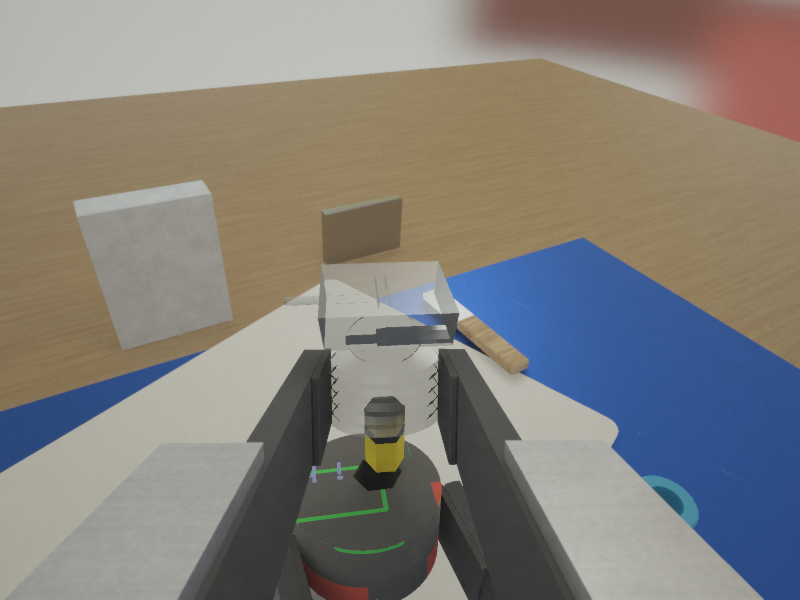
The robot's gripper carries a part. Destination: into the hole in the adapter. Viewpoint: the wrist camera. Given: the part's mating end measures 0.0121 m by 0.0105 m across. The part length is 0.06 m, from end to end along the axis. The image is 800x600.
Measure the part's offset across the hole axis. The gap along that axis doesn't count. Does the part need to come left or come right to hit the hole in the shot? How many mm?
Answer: Left, 2.3 mm

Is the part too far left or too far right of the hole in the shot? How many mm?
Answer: Right, 2.3 mm

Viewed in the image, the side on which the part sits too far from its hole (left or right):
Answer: Right

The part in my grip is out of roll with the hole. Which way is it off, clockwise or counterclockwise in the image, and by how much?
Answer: Clockwise, by 4°.

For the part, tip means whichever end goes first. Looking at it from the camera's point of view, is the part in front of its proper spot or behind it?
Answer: behind

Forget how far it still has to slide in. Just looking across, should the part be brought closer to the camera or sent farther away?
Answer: closer
